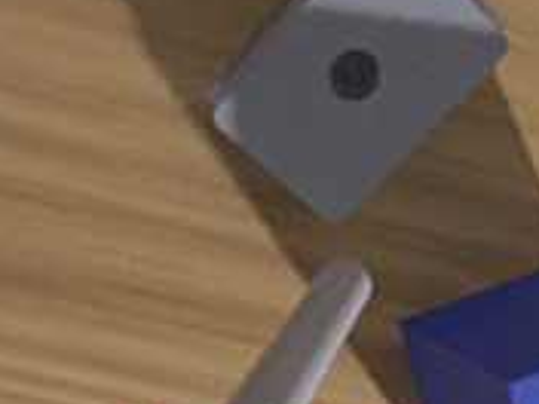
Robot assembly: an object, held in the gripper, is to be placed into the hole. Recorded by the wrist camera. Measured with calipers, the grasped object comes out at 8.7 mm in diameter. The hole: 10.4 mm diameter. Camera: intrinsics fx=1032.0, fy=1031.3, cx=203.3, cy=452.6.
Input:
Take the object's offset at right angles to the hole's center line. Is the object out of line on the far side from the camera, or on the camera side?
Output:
On the far side from the camera, 17.1 mm.
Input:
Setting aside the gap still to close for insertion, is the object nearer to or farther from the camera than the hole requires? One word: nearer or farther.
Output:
farther
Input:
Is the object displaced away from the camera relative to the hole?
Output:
Yes
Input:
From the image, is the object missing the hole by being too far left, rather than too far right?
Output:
Yes
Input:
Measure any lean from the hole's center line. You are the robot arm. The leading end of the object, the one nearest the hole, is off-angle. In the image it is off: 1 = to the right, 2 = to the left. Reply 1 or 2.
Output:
1
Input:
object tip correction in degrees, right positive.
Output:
-13
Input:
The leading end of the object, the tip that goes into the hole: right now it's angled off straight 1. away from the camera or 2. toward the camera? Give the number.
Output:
1
